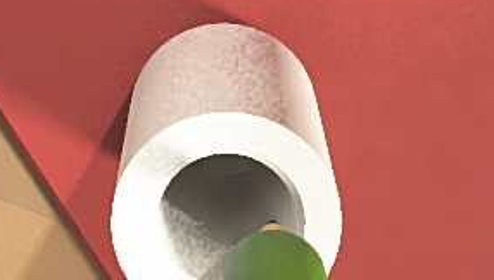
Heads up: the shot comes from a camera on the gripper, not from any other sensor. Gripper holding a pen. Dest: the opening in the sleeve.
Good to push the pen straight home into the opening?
No. Tilt the pen's back end 4° to the far side, pivoting on its leading end. Shift the pen 5 mm left. Then push it straight in.
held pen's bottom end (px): [272, 224]
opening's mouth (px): [226, 223]
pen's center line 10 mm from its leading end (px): [273, 258]
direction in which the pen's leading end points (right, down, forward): [0.04, -0.08, 1.00]
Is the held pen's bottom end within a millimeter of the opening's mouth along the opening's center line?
yes
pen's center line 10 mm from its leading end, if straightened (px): [277, 265]
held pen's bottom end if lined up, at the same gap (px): [226, 224]
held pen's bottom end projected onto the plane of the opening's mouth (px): [272, 223]
